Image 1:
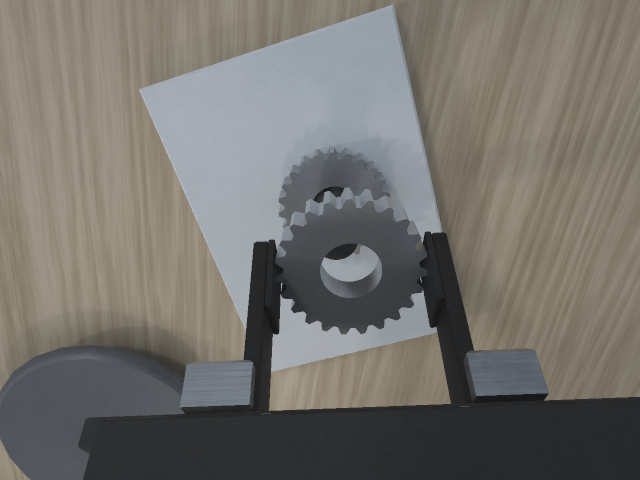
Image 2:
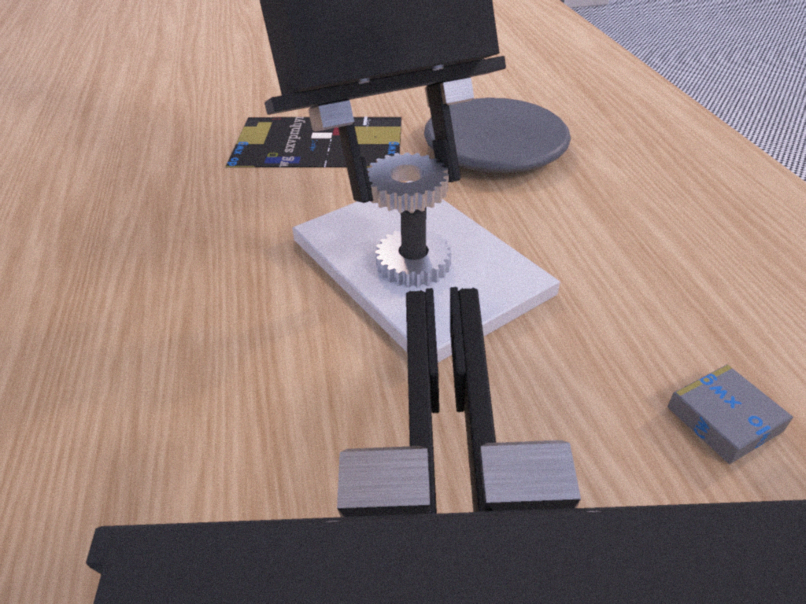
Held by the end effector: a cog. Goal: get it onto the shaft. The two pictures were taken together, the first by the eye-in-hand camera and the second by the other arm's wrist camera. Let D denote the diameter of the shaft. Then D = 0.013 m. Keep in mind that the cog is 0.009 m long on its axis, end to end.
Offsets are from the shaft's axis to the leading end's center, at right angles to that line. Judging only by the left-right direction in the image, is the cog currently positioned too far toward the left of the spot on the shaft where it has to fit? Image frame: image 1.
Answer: No
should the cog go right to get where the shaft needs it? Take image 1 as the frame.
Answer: no
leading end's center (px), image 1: (349, 256)
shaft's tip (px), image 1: (336, 240)
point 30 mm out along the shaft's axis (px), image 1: (338, 292)
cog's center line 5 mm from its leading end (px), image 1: (350, 264)
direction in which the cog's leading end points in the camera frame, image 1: [0.01, -0.41, 0.91]
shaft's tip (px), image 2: (413, 207)
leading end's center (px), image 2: (406, 189)
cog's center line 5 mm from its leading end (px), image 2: (406, 180)
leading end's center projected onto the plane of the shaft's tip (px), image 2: (406, 208)
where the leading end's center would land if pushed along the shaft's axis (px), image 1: (347, 239)
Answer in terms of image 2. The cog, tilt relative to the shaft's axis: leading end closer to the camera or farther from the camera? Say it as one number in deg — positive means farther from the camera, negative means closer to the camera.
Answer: 0
